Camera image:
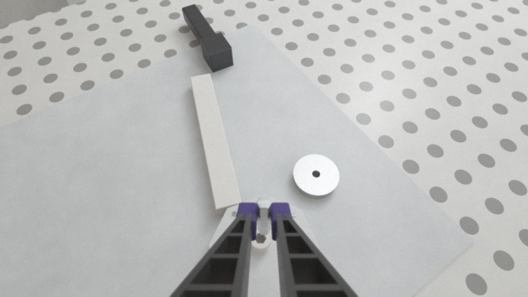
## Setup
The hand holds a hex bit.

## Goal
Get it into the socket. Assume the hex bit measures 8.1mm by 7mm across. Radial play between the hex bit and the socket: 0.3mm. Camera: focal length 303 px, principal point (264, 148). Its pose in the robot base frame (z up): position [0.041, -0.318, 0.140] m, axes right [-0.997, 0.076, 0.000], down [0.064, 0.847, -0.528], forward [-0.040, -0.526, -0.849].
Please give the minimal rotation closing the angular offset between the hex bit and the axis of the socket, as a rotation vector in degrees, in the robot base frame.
[-3, 0, 0]

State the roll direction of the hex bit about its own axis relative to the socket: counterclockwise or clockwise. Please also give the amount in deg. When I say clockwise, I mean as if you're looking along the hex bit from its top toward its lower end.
1° counterclockwise

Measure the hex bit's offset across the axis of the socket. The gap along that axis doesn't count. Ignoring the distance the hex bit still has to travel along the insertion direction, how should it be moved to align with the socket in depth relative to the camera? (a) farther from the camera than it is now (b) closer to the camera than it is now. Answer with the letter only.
a

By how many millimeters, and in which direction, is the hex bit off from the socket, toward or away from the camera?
3.1 mm toward the camera

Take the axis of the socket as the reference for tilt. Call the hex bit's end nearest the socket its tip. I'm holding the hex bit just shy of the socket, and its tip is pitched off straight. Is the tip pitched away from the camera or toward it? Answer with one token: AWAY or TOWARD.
TOWARD

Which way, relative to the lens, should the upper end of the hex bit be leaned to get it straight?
Toward the lens
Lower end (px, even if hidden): (264, 229)
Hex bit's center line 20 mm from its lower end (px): (264, 217)
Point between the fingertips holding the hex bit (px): (264, 211)
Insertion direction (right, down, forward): [0.00, 0.53, 0.85]
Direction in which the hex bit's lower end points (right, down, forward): [0.00, 0.57, 0.82]
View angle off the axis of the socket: 15°

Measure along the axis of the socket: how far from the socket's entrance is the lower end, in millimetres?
Unclear from this far: probably 11 to 35 mm. A closer look would settle it.
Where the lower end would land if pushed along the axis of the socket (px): (264, 242)
